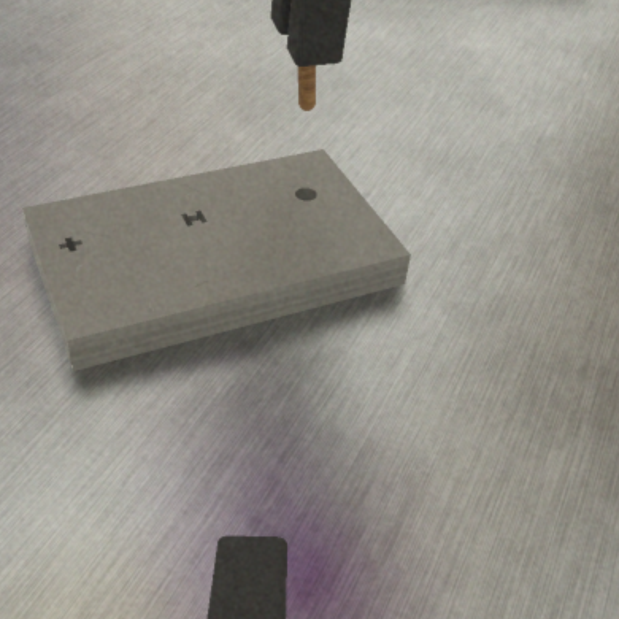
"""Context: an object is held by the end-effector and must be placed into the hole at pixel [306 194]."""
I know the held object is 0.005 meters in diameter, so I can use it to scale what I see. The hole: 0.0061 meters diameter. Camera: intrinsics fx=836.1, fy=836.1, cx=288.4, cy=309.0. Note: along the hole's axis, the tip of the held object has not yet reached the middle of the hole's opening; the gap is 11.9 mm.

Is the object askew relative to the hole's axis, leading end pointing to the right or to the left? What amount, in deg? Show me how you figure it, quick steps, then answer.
Leading end at (307, 110)
10 mm back along its center line: (306, 78)
If it were straight, that would be at (309, 77)
The difference has a component of 2.9 px to the left
At about 3.59 px/mm, that's 2.9 / 3.59 = 0.8 mm
Its top leans asin(0.8 / 10) = 5° that way, so its leading end points to the right
Final answer: 5° right
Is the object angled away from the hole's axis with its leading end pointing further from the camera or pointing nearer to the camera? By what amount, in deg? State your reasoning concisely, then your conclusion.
Leading end at (307, 110)
10 mm back along its center line: (306, 78)
If it were straight, that would be at (309, 77)
The difference has a component of 0.4 px nearer to the camera
At about 1.72 px/mm, that's 0.4 / 1.72 = 0.2 mm
Its top leans asin(0.2 / 10) = 1° that way, so its leading end points further from the camera
Final answer: 1° further
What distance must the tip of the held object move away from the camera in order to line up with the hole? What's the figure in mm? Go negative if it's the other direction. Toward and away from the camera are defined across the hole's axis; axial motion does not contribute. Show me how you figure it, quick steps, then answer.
Leading end at (307, 110), hole at (306, 194)
Gap along the axis ≈ 11.9 mm
Pushed straight in, it lands at (304, 145)
Its miss has a component of 48.1 px further from the camera
Scale that way ≈ 1.96 px/mm
Offset = 48.1 / 1.96 = 24.5 mm
Final answer: -24.5
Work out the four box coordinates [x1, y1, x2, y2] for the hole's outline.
[295, 187, 317, 200]
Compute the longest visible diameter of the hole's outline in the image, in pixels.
22
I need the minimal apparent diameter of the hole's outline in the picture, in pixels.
13
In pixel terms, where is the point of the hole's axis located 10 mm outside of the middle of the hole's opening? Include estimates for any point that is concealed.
(308, 163)
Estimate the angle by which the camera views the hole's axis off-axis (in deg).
55
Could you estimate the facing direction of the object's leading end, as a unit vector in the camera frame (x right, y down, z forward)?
[0.03, 0.72, 0.70]
